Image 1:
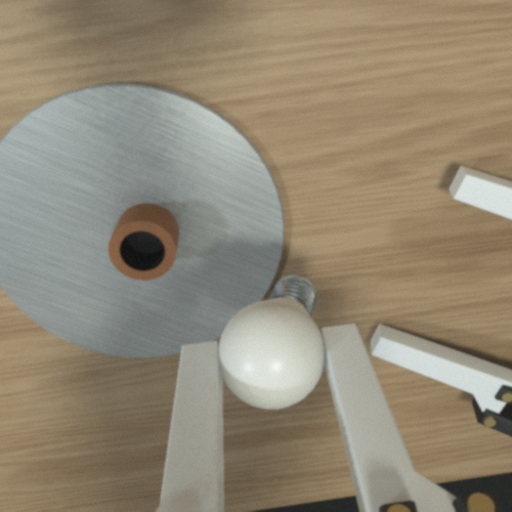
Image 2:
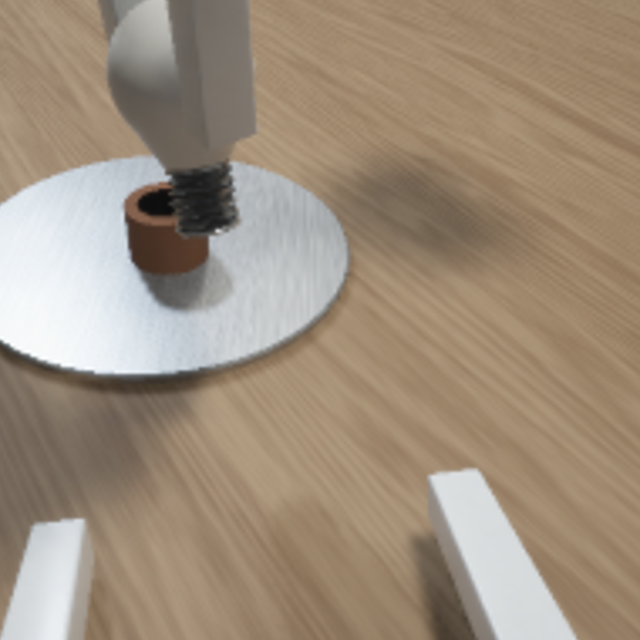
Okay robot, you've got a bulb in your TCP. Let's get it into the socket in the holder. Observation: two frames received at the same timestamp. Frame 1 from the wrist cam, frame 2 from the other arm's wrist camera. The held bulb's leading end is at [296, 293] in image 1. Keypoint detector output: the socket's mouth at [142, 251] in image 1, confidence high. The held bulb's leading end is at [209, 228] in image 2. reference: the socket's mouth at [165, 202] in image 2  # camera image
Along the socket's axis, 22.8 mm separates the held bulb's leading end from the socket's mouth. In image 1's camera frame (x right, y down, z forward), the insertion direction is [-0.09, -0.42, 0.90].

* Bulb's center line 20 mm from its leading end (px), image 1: [281, 329]
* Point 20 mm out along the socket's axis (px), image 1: [133, 280]
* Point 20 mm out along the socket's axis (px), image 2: [159, 134]
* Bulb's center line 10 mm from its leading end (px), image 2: [200, 181]
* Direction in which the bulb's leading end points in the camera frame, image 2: [0.15, 0.90, 0.41]
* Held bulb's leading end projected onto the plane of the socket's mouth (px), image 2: [213, 313]
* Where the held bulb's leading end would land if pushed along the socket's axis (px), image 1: [288, 259]

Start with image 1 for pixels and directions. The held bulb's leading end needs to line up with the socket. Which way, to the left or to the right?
Left

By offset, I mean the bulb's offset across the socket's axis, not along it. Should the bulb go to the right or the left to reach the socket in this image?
The left

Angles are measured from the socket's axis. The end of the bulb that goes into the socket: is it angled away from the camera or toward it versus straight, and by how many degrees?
Toward the camera, 3°

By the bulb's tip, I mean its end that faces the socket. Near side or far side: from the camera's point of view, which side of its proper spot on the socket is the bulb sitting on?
Far side

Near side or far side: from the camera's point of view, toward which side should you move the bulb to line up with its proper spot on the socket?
Near side

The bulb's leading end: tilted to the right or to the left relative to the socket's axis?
Right

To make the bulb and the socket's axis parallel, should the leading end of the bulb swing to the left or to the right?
Left

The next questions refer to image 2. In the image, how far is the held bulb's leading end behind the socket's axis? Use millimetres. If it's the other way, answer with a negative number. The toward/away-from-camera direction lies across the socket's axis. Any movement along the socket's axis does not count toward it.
-50.0

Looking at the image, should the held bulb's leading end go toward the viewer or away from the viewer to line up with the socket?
Away
